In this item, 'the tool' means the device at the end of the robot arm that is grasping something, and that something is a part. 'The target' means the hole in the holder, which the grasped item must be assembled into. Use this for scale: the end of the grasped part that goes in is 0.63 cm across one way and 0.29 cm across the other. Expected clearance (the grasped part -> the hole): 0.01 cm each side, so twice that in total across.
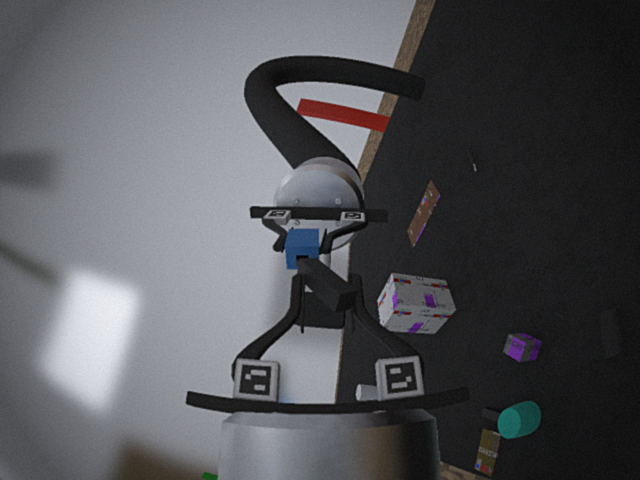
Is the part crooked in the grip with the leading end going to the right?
no
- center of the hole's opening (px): (302, 258)
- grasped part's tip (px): (300, 261)
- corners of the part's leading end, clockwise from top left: (296, 259), (306, 258), (305, 263), (295, 264)
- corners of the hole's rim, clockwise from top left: (296, 255), (308, 255), (308, 260), (296, 260)
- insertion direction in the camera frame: [-0.01, -0.43, 0.90]
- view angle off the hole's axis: 29°
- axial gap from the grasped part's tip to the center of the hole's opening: 6.1 mm
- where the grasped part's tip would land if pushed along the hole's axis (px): (301, 256)
